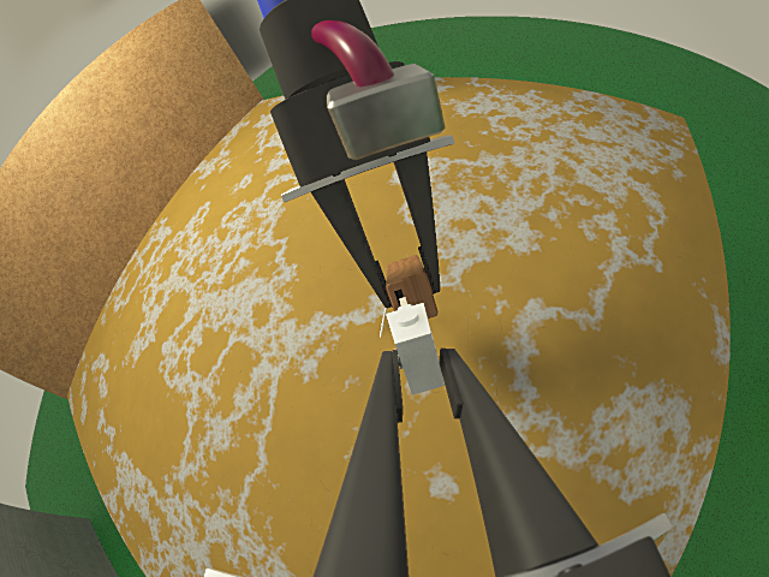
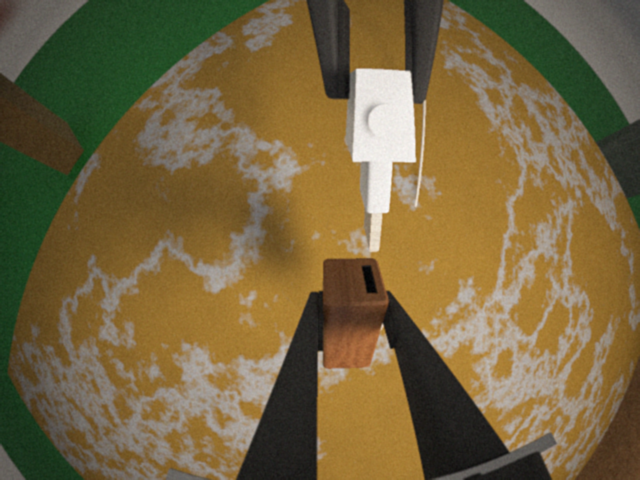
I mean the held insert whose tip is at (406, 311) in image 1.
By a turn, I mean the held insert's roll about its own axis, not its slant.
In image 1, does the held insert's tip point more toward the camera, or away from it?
away

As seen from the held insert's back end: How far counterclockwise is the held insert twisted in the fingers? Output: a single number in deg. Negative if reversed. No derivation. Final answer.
16
